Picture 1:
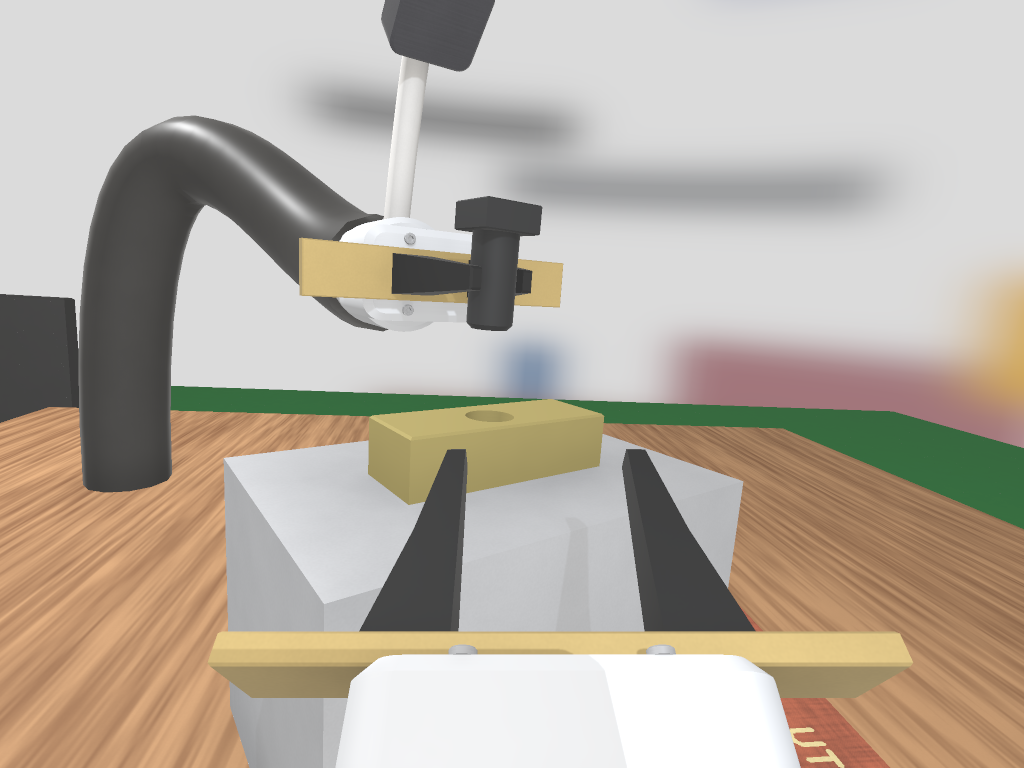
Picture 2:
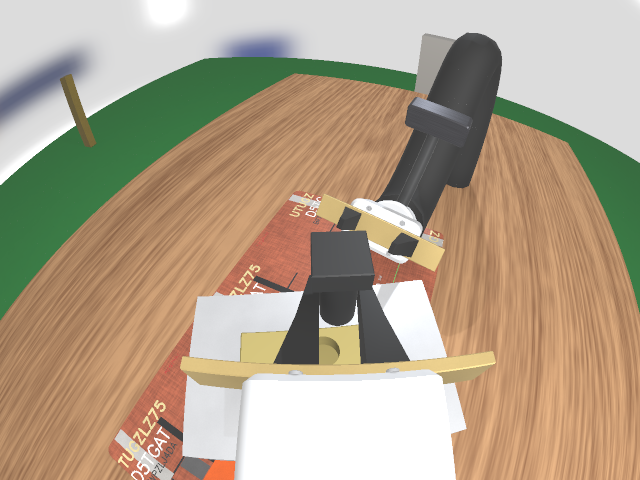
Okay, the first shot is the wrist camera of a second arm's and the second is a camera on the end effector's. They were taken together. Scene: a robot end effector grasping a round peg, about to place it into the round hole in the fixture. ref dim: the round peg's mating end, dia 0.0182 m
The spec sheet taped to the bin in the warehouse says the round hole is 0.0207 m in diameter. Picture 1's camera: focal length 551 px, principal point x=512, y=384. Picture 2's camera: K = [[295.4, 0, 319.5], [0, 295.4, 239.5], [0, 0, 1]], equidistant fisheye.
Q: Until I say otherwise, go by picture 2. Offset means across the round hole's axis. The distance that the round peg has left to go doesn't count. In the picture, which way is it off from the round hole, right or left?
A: right
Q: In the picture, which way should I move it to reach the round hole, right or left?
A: left
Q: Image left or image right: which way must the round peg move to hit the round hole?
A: Image left
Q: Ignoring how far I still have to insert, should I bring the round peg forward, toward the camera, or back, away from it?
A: I should bring it forward.
